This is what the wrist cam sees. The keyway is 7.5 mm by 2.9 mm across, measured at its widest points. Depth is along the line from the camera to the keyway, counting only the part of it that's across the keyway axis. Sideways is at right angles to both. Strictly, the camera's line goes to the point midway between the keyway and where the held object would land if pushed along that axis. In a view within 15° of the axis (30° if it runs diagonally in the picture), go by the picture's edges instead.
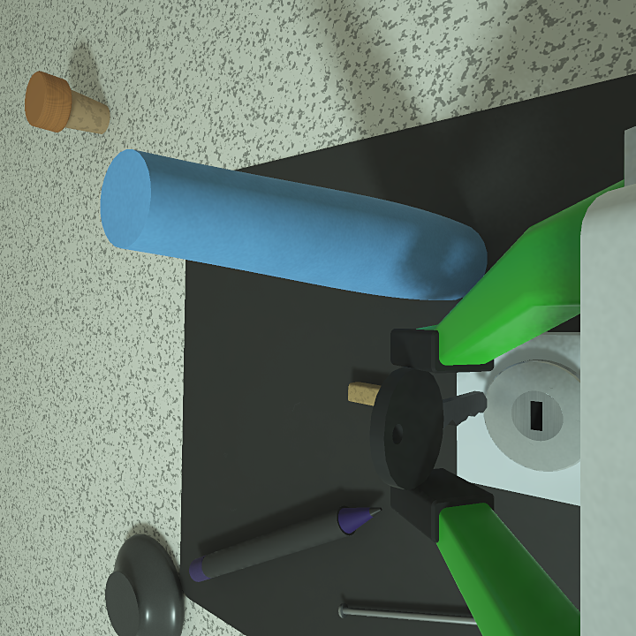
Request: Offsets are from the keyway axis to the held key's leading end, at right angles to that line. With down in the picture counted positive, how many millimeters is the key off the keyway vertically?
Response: -8.0 mm

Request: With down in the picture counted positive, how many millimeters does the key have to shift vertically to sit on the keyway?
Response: 8.0 mm

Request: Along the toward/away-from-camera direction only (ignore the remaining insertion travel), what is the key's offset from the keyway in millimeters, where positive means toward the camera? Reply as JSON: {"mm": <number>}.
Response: {"mm": -10.2}
